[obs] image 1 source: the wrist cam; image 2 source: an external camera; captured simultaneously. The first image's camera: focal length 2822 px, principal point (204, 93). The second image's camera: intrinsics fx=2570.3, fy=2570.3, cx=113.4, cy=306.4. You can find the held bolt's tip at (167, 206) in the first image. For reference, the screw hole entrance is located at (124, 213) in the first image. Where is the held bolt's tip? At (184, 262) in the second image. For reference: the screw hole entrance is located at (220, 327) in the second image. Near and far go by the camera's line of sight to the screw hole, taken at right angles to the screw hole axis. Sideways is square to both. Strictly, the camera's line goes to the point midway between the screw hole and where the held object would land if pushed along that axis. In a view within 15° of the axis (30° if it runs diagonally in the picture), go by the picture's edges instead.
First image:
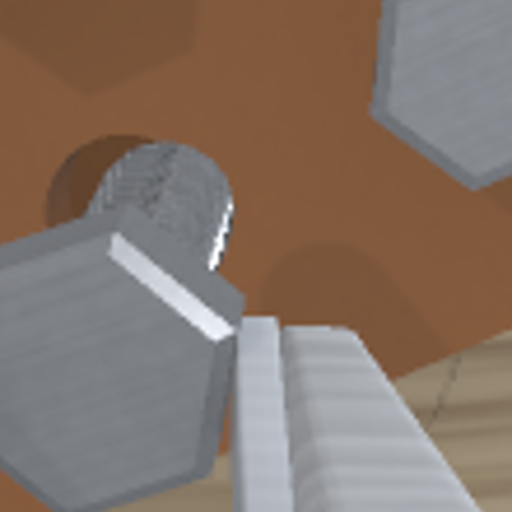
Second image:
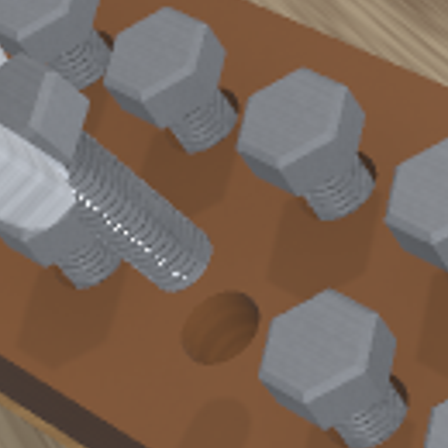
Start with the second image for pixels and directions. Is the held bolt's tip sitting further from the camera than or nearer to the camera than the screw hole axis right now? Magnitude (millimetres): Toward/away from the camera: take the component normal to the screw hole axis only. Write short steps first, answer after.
Tip at (184, 262), screw hole at (220, 327)
Gap along the axis ≈ 12.0 mm
Pushed straight in, it lands at (244, 338)
Its miss has a component of 23.7 px nearer to the camera
Scale that way ≈ 8.6 px/mm
Offset = 23.7 / 8.6 = 2.8 mm
Final answer: nearer, 2.8 mm
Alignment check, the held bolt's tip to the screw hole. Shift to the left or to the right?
left
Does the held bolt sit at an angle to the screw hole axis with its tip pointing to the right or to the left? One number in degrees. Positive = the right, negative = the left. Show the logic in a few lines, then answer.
Tip at (184, 262)
20 mm back along its center line: (32, 135)
If it were straight, that would be at (72, 119)
The difference has a component of 41.9 px to the left
At about 12.98 px/mm, that's 41.9 / 12.98 = 3.2 mm
Its rear end leans asin(3.2 / 20) = 9° that way, so its tip points to the right
Final answer: 9
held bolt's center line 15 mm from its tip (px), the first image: (122, 307)
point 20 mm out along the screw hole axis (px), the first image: (92, 257)
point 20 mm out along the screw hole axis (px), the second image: (116, 196)
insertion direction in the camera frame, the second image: [0.45, 0.54, 0.71]
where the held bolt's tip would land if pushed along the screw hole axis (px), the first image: (179, 185)
